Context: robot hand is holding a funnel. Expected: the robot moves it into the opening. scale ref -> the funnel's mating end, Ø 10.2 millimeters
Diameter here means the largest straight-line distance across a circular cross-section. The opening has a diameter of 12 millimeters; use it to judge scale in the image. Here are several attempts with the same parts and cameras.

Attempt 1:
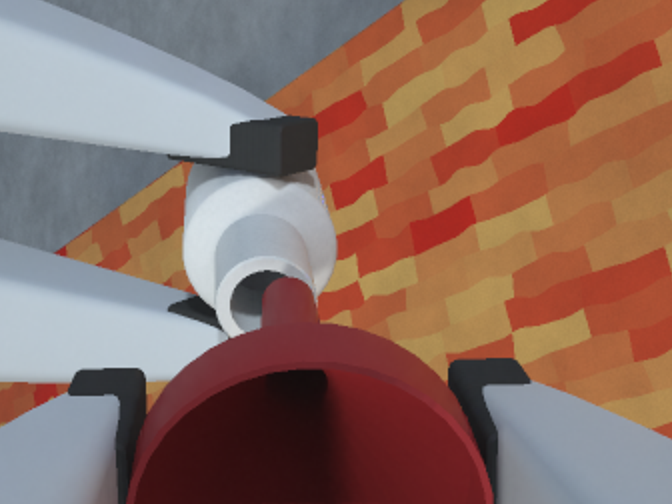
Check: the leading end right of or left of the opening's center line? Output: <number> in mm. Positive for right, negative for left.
+3.5

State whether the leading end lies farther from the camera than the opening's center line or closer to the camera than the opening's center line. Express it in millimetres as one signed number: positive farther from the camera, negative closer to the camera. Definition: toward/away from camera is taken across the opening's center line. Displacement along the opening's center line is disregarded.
-2.3

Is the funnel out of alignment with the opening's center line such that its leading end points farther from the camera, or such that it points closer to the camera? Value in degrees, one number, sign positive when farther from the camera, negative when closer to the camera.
-0.1

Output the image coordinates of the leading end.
(288, 301)

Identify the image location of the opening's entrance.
(266, 304)

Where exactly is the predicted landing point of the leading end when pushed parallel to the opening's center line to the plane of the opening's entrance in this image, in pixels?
(286, 288)

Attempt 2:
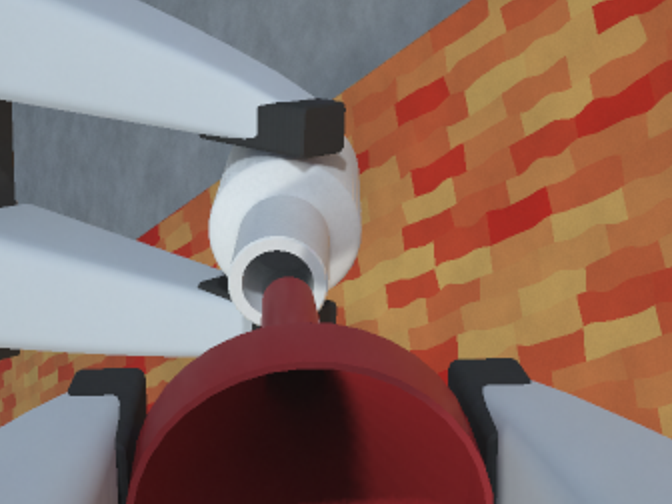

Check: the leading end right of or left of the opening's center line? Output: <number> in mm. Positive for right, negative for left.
+2.0

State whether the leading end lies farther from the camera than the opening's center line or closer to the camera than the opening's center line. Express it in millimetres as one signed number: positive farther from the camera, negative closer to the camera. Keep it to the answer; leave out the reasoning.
-0.9

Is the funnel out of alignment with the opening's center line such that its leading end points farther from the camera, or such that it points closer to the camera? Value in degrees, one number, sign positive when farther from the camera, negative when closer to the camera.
+0.9

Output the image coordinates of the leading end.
(288, 301)

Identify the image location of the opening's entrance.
(277, 284)

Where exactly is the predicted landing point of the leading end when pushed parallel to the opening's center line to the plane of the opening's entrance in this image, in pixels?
(290, 280)

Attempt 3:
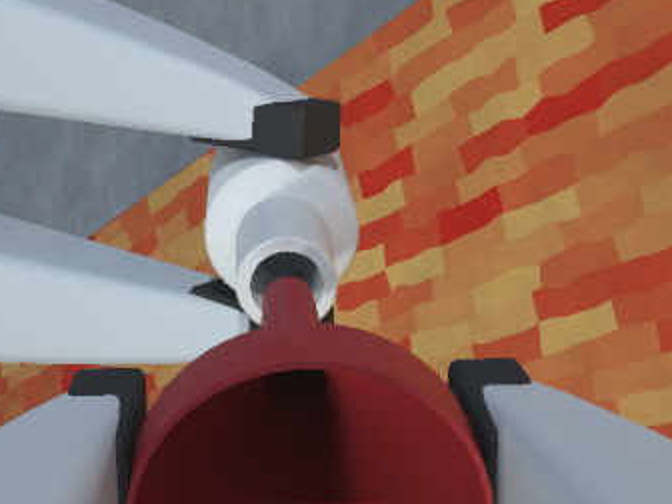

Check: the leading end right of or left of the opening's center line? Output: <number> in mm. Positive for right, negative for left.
0.0

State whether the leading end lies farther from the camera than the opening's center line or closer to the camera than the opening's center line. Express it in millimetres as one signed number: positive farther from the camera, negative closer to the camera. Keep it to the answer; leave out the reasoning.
0.0

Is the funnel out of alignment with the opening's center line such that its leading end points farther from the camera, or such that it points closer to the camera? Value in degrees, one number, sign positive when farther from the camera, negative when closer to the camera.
0.0

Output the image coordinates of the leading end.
(288, 301)

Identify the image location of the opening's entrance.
(286, 285)

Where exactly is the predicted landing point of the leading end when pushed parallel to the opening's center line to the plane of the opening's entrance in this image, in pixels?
(286, 285)

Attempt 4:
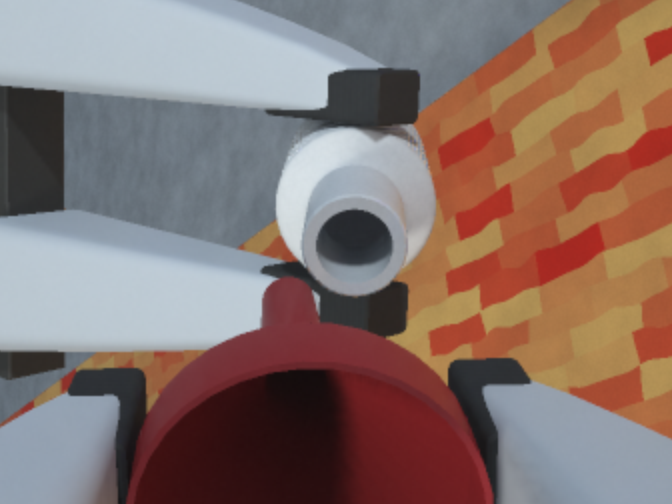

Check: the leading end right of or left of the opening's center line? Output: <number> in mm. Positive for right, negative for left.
-9.3

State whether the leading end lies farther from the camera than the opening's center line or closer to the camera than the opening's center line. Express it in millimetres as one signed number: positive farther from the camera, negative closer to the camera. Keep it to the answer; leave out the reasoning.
+9.7

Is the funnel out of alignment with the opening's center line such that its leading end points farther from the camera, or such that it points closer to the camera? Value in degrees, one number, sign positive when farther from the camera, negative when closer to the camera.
-3.6

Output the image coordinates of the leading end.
(288, 301)

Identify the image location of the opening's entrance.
(354, 246)

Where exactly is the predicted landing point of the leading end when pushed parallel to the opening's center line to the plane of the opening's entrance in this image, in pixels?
(288, 298)

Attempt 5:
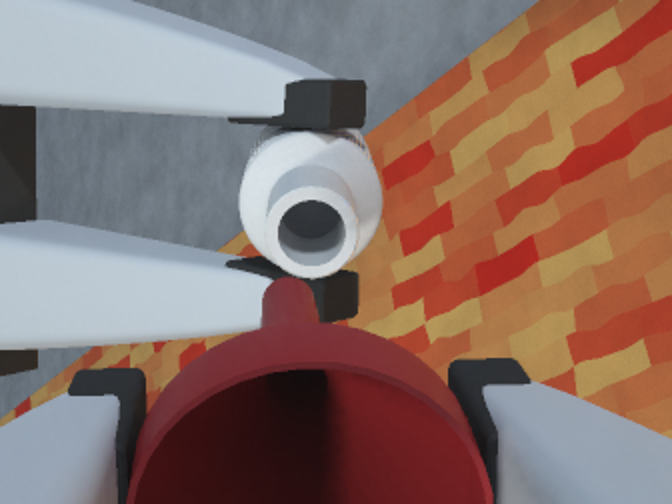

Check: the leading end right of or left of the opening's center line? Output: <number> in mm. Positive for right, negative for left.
-3.8

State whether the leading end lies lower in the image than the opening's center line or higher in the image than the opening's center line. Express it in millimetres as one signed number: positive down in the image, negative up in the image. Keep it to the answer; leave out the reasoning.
+5.4

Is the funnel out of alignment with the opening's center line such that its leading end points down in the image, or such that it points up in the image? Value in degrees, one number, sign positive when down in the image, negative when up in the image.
-6.0

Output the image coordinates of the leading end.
(288, 301)

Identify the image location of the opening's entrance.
(311, 233)

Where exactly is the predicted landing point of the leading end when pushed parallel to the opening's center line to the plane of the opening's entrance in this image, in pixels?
(289, 263)

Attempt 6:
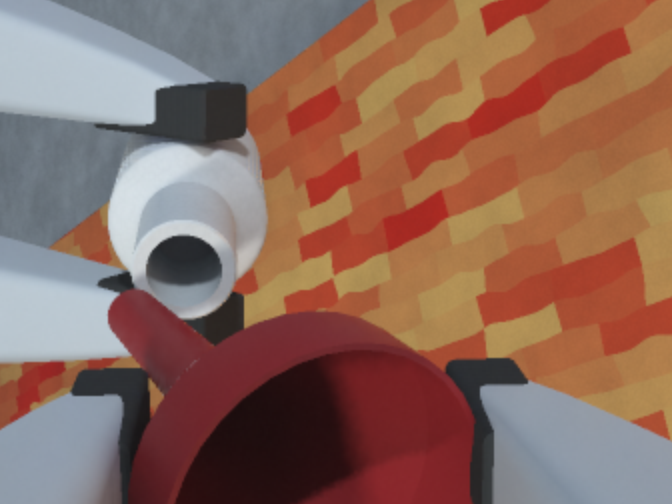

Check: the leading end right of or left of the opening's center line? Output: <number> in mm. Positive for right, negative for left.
-7.0

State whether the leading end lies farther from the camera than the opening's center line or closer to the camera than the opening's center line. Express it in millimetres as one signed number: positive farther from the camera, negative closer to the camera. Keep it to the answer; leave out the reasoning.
+6.8

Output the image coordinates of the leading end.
(132, 314)

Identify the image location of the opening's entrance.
(184, 271)

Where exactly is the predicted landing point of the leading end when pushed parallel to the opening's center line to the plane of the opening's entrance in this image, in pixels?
(134, 305)

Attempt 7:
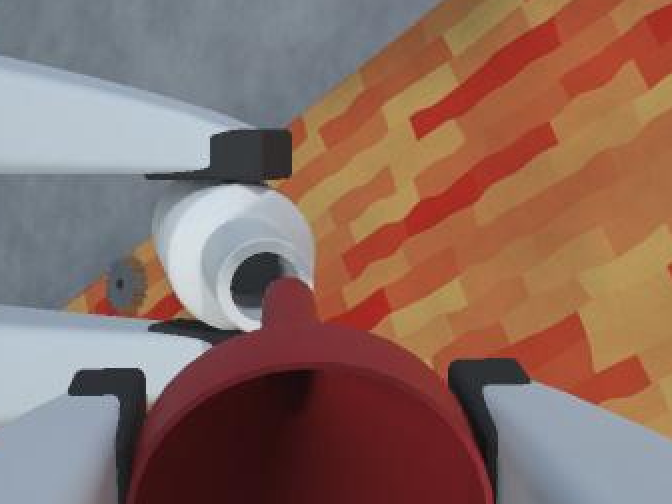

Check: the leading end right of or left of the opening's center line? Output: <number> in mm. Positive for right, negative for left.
+1.4

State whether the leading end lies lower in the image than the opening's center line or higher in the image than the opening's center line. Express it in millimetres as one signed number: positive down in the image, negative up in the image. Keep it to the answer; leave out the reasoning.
-0.4

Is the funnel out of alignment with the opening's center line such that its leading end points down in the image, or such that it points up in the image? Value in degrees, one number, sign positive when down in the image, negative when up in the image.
-9.5

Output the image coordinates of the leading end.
(288, 301)

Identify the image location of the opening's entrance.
(265, 287)

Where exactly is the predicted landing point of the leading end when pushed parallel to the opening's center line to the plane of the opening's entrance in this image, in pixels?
(274, 284)

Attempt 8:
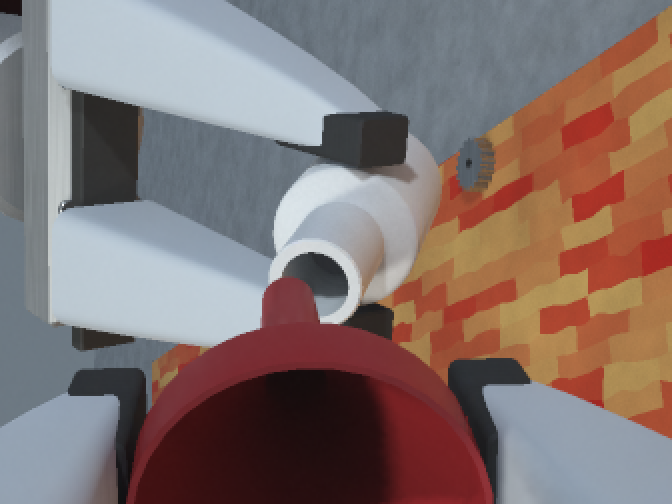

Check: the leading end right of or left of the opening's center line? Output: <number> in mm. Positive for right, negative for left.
-0.2

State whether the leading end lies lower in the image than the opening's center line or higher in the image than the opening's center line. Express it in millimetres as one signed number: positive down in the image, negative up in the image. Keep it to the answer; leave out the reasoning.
-4.0

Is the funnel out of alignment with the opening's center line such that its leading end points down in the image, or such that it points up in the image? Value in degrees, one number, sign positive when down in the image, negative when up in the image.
-0.4

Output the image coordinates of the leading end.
(288, 301)

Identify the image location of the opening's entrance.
(314, 285)

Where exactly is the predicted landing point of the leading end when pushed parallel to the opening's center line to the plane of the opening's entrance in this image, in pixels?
(313, 262)
